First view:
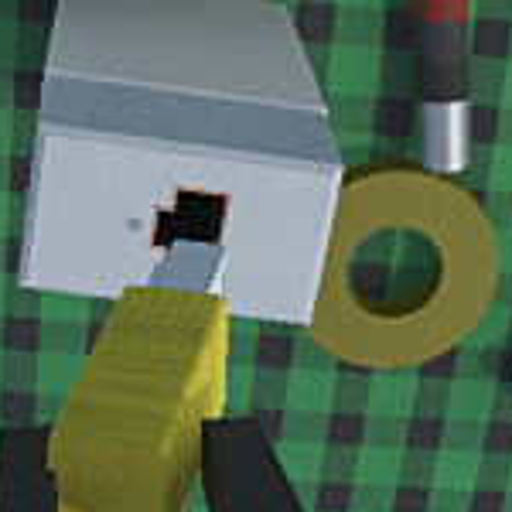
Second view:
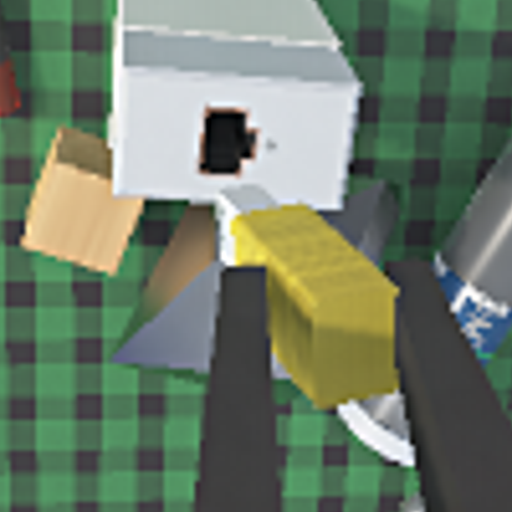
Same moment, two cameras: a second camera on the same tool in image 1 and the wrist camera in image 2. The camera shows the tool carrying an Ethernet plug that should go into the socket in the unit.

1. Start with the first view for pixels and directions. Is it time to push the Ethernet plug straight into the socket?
No. Swing the Ethernet plug's back end 14° right and 2° toward the camera, pivoting on its leading end. Turn it 8° clockwise, as seen from its back end. Move the Ethernet plug 4 mm away from the camera. Then push it straight in.
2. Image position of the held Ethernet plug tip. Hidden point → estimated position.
(200, 284)
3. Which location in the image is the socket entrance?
(195, 232)
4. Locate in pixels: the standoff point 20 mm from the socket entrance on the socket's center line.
(201, 293)
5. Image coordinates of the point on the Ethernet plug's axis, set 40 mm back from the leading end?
(122, 469)
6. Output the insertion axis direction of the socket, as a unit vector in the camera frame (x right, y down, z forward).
[0.06, -0.38, 0.92]
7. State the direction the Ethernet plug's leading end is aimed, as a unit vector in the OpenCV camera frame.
[0.29, -0.43, 0.86]
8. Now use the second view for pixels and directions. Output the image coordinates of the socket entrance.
(223, 142)
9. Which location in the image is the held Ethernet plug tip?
(238, 219)
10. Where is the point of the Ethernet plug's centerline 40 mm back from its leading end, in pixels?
(337, 326)
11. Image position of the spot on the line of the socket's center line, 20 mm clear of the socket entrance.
(232, 187)
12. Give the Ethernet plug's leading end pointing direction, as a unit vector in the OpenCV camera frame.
[-0.33, -0.25, 0.91]
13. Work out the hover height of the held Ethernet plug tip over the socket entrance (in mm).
25 mm
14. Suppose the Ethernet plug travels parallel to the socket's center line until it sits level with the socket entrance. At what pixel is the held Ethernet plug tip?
(225, 160)
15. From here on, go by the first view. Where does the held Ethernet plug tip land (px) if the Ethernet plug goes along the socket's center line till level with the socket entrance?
(193, 208)
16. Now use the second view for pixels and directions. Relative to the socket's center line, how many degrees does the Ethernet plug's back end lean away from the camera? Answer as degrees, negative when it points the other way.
-1
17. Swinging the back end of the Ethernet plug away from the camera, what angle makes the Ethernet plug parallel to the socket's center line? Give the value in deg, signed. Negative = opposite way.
1
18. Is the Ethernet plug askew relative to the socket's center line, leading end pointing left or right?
Left
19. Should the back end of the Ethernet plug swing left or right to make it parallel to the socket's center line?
Left
